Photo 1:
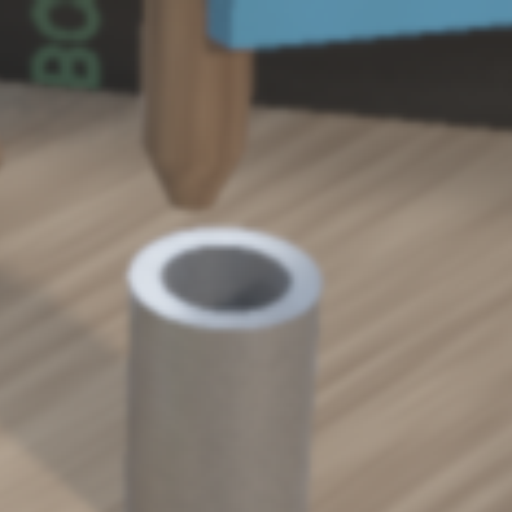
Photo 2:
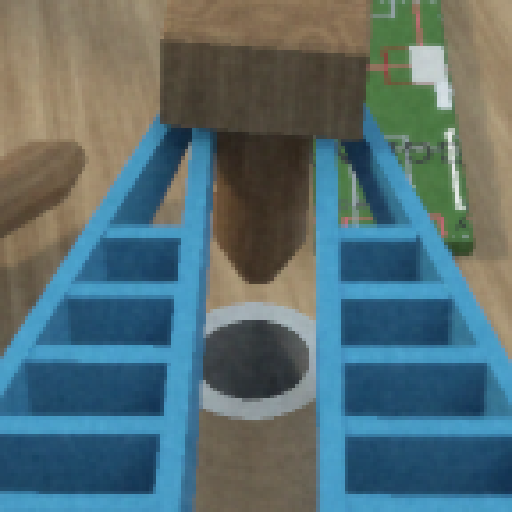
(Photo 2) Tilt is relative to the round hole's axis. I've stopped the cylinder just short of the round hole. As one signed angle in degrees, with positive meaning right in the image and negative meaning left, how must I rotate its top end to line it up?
-3°
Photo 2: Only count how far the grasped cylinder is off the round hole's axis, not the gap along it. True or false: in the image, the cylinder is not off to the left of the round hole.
True
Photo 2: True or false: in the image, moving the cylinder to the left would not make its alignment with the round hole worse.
True
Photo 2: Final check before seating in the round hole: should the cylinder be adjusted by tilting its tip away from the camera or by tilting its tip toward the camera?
It should be adjusted by tilting its tip 3° toward the camera.
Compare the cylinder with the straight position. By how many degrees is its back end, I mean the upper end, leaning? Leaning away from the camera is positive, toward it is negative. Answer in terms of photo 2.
-3°
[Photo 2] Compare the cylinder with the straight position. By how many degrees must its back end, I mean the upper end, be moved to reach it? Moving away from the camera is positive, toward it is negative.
+3°
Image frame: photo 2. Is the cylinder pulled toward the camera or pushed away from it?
pushed
